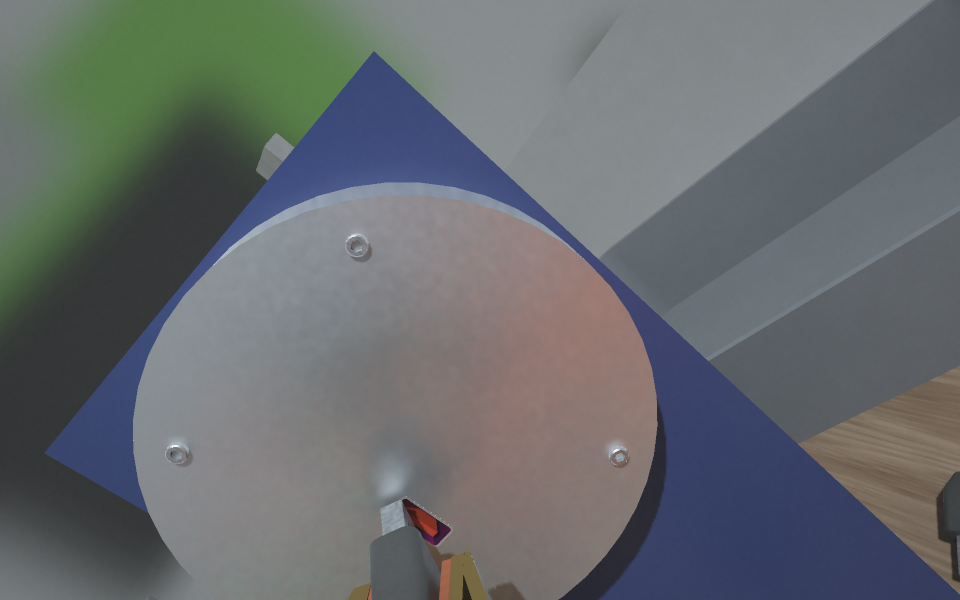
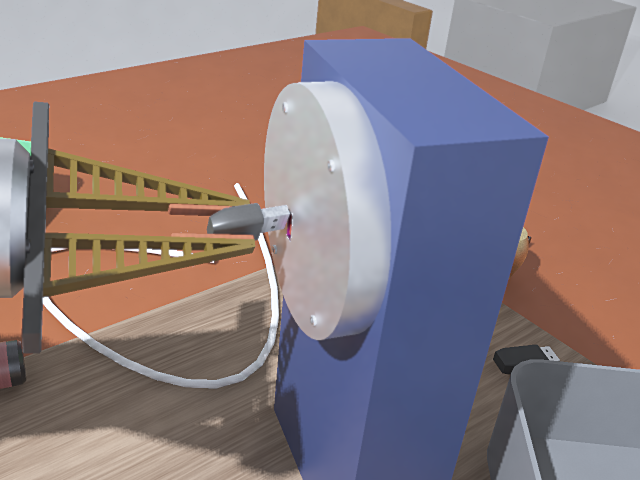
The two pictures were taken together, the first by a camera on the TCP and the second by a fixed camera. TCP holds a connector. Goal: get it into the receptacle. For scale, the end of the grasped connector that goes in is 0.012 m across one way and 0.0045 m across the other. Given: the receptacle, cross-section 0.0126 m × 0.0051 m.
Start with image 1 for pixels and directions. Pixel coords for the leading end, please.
[402, 526]
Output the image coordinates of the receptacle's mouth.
[420, 522]
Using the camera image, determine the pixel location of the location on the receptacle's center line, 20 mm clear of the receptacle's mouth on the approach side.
[425, 595]
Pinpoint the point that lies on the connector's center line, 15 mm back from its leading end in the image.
[409, 577]
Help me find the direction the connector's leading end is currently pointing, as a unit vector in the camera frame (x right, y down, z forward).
[-0.20, -0.28, 0.94]
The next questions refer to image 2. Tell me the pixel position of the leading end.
[285, 217]
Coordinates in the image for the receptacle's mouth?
[289, 225]
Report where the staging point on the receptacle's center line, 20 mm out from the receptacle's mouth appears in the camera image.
[242, 230]
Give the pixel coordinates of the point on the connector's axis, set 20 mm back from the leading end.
[239, 224]
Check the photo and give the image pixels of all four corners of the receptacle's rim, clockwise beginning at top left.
[288, 209], [292, 215], [290, 241], [286, 235]
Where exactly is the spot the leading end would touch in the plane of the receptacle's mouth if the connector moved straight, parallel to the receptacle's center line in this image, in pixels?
[288, 216]
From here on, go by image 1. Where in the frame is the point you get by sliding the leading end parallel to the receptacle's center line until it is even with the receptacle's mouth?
[402, 522]
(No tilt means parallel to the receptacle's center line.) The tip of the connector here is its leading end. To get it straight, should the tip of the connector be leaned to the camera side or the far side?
Lean it 2° to the camera side.
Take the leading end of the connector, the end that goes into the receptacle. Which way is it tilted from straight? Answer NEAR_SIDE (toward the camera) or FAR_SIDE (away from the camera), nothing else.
FAR_SIDE
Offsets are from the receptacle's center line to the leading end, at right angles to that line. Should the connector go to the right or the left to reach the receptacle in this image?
The right
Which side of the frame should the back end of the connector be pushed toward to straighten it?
Left
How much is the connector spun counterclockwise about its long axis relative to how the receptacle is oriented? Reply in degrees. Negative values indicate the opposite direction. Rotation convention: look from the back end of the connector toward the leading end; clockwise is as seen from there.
-27
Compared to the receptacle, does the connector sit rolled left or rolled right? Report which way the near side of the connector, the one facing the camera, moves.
Right
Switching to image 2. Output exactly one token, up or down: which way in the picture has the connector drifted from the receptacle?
up
